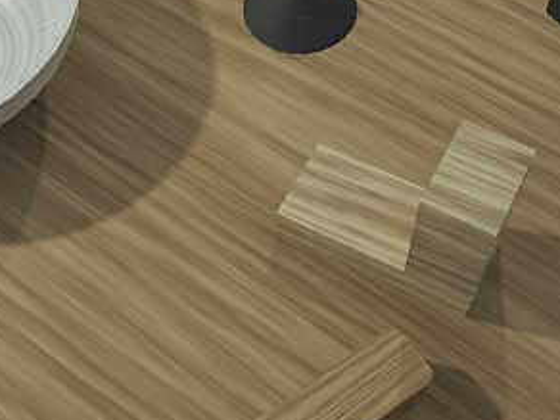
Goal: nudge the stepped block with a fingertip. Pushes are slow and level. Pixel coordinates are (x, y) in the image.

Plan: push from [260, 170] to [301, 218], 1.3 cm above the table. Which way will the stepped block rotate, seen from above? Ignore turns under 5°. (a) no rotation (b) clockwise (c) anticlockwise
c
